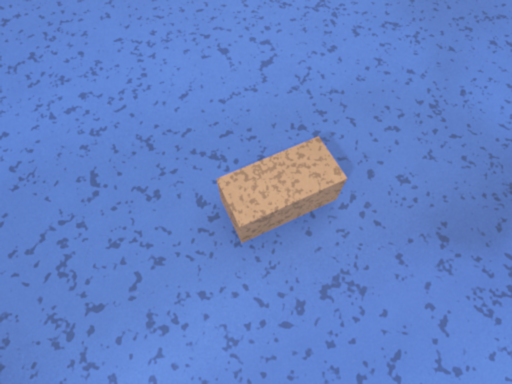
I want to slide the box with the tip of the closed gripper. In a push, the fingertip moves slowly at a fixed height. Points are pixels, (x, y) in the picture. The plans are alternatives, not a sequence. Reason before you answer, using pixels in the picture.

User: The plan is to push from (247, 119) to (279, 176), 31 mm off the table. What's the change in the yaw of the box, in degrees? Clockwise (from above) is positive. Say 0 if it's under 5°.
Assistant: Center of mass: (280, 189)
Looking along the push, its line passes 1 mm left of the center of mass.
That leaves almost no lever to turn it.
Answer: 0

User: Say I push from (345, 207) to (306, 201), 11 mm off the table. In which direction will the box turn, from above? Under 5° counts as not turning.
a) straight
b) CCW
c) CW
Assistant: Center of mass: (280, 189)
Looking along the push, its line passes 3 mm left of the center of mass.
The fingertip meets that side 54° from head-on, so it slides along it, and the force ends up right of the center of mass.
That turns it counterclockwise.
Answer: b

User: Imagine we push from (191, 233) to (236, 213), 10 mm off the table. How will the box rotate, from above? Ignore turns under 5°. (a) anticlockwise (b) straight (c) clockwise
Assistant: Center of mass: (280, 189)
The line of the push goes through the center of mass.
That leaves almost no lever to turn it.
Answer: b

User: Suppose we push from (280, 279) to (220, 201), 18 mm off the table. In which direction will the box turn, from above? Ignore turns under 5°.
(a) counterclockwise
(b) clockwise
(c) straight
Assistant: Center of mass: (280, 189)
Looking along the push, its line passes 43 mm left of the center of mass.
Pushing on the left turns it clockwise.
Answer: b
